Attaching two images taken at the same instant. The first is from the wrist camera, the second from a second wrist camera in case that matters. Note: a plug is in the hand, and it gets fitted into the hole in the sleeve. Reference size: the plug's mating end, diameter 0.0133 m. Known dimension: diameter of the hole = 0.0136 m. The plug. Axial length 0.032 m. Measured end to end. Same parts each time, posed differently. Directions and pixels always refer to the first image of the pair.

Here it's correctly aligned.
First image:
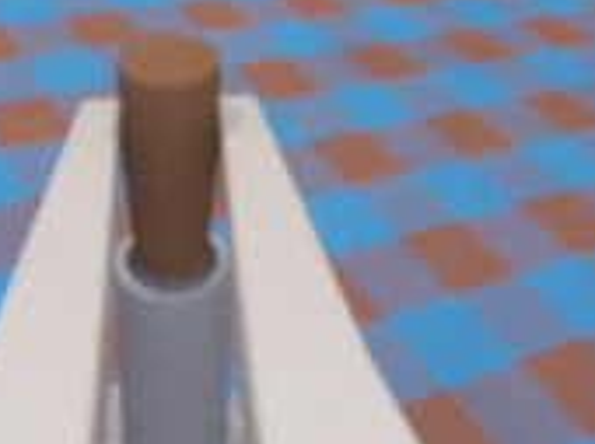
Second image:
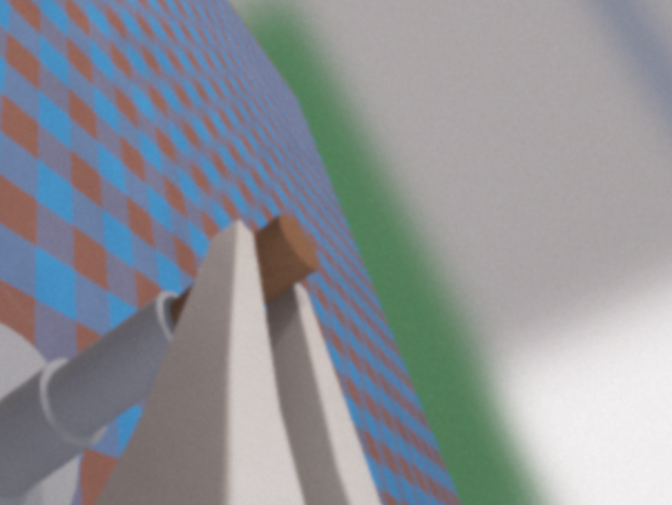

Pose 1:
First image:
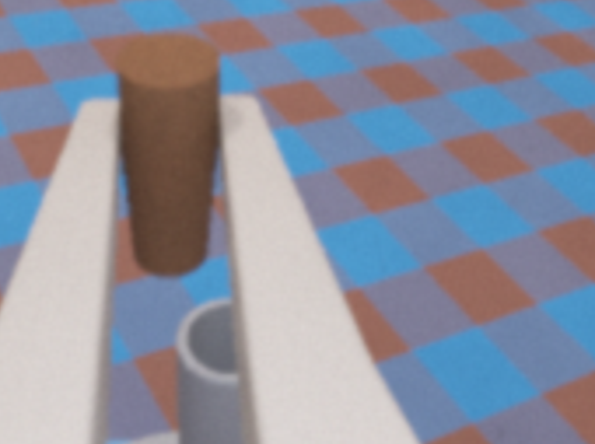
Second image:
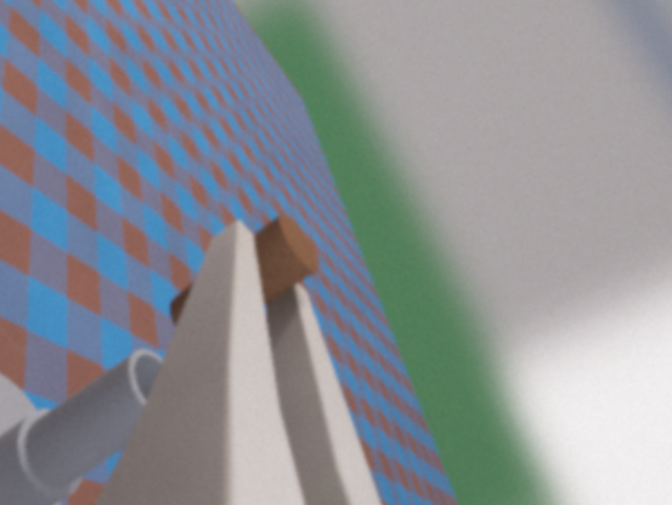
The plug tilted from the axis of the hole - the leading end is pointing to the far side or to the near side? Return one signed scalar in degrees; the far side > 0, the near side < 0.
0

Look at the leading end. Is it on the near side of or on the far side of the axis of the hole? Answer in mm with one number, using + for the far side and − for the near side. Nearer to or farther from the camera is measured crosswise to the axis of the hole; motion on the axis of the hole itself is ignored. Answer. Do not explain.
-1

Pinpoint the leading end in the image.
[170, 251]

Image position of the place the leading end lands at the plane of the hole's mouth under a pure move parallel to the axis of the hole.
[172, 344]

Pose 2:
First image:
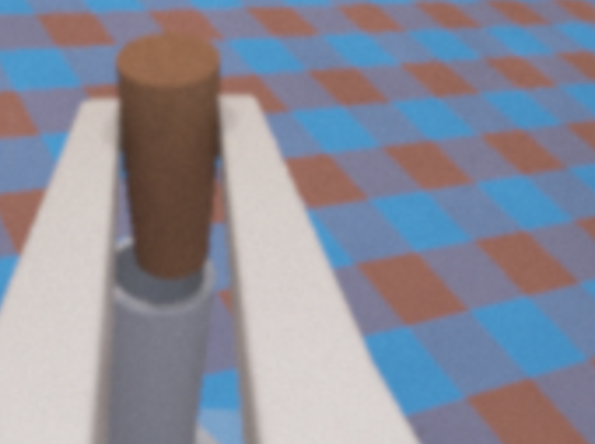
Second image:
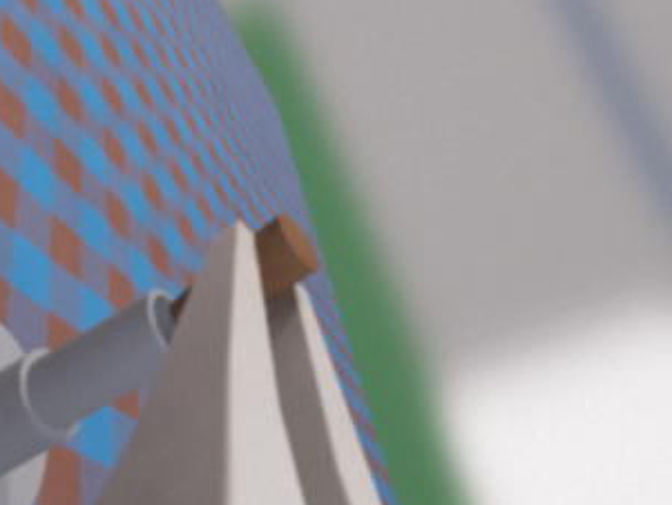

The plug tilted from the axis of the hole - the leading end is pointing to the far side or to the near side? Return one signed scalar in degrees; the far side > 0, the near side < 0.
+1

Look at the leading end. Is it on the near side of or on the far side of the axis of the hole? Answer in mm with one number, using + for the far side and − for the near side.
+1

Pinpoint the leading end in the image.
[171, 252]

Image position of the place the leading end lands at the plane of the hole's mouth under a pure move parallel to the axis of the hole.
[170, 267]

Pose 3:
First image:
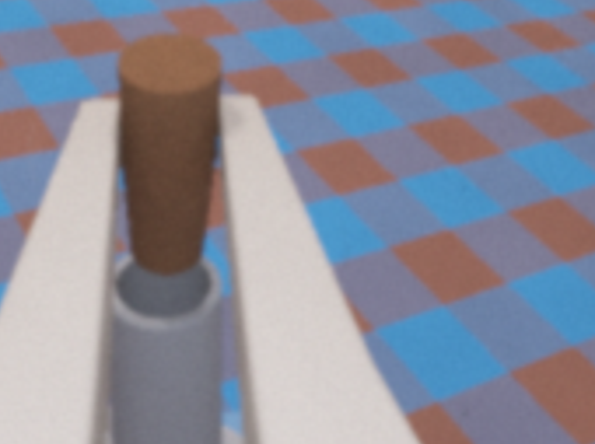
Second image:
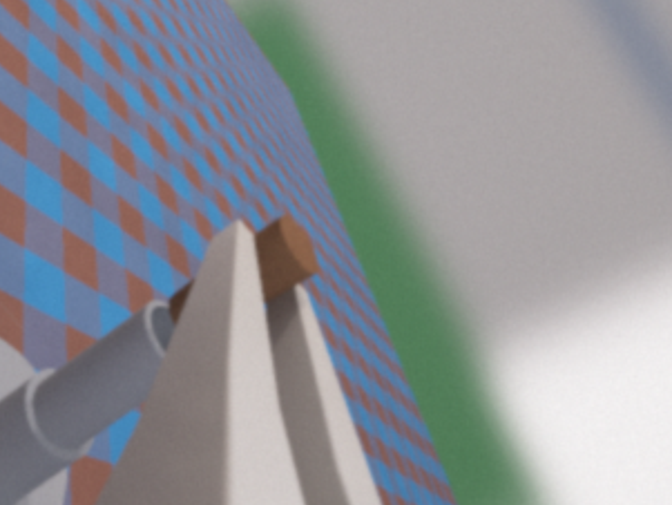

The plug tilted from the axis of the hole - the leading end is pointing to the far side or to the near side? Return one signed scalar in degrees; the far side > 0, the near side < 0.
+4

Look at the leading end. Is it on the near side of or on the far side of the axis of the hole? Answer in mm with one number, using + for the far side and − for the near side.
+5

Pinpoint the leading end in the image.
[167, 247]

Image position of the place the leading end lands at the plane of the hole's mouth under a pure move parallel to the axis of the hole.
[167, 260]
